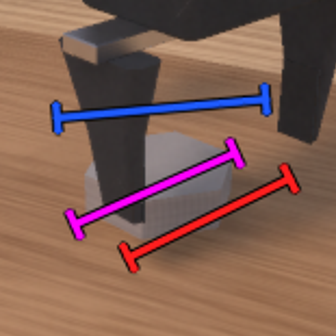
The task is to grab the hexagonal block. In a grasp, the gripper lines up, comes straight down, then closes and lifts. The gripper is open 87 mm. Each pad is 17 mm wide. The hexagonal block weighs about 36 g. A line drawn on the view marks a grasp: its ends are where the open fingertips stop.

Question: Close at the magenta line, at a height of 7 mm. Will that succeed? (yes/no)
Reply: yes
